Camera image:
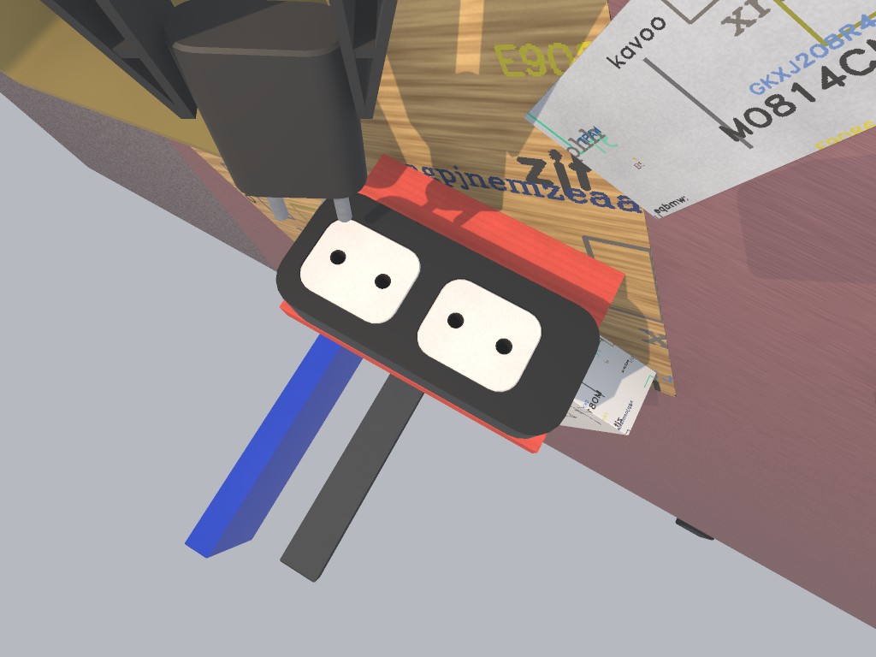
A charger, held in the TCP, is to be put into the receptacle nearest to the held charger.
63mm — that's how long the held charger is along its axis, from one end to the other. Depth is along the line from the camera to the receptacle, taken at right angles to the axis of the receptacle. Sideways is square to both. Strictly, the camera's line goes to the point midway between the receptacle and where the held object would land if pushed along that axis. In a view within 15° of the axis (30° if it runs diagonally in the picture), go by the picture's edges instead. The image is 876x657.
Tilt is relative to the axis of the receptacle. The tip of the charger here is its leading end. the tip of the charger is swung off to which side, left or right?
left
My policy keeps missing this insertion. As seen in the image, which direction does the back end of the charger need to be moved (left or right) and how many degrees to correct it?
Left, 5.9 degrees
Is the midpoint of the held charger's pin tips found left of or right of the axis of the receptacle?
Left
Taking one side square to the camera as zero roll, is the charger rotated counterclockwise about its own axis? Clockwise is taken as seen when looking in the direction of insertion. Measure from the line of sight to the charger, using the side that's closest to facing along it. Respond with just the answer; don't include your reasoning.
No
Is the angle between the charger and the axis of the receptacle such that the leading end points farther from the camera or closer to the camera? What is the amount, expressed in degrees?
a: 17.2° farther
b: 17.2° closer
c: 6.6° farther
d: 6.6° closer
d
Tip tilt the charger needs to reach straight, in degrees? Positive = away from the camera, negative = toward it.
+6.6°
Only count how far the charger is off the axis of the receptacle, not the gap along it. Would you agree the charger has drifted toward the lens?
No
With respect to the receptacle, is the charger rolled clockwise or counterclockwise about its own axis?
Counterclockwise
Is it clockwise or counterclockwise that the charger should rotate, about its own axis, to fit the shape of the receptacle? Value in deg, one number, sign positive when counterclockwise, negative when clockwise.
-29.3
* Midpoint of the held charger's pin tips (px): (313, 216)
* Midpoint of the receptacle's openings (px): (360, 269)
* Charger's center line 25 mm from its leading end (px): (296, 159)
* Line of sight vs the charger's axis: 37.0°
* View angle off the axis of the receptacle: 23.1°
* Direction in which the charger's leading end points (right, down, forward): [-0.04, 0.42, 0.91]
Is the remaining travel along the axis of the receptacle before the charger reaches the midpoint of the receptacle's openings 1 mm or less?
No
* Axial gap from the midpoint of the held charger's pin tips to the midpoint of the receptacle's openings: 3.2 cm
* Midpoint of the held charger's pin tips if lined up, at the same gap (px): (344, 230)
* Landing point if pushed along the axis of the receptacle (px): (334, 257)
